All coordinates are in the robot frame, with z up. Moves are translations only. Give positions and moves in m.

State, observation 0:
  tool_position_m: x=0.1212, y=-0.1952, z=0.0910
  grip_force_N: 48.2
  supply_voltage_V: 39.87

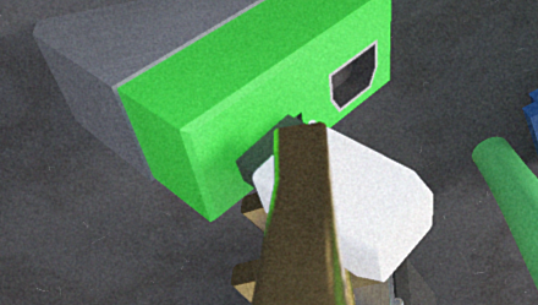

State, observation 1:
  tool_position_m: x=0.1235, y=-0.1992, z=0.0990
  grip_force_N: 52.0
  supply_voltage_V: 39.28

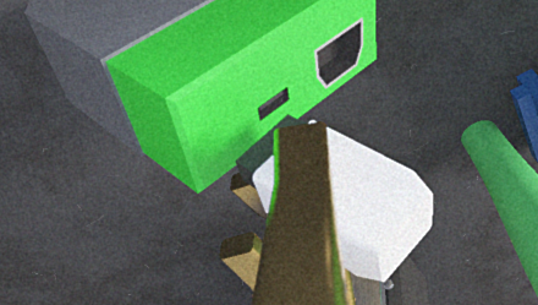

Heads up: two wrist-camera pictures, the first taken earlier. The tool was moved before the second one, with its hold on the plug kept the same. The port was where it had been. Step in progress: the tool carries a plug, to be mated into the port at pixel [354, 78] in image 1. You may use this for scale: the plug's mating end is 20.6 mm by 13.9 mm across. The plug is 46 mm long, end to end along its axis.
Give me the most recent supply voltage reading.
39.28 V
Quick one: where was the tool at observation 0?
x=0.1212, y=-0.1952, z=0.0910
